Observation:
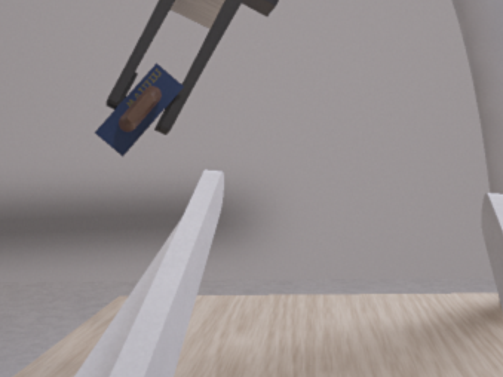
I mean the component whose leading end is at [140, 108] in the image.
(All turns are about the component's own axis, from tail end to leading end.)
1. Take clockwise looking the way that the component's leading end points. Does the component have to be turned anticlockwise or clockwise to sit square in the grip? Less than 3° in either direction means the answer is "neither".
clockwise
